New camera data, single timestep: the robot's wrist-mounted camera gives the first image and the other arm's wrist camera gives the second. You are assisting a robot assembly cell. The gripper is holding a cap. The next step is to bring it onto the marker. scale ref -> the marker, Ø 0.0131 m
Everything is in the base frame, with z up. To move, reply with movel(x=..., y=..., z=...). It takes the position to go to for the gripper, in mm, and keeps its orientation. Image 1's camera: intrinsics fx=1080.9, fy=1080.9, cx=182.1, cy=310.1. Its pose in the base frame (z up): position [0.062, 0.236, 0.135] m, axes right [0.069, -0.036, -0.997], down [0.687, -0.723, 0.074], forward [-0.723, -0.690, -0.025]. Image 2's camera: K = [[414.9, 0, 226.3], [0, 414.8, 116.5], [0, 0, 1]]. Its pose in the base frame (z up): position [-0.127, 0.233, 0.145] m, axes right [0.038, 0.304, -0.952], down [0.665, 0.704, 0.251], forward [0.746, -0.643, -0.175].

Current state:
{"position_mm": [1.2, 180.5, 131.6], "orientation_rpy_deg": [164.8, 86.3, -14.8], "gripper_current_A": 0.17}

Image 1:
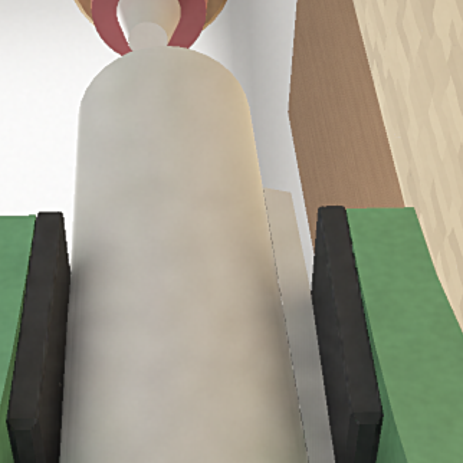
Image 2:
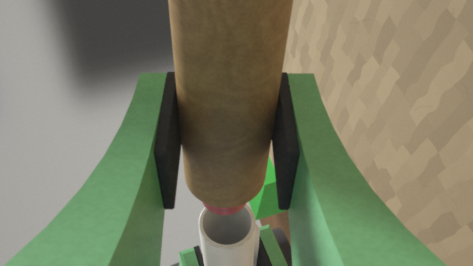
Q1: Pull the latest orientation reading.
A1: [164.8, 86.3, -14.8]
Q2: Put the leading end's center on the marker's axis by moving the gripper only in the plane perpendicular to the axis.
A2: movel(x=1.1, y=182.2, z=133.2)
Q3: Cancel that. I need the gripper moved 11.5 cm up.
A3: movel(x=1.2, y=180.5, z=246.6)
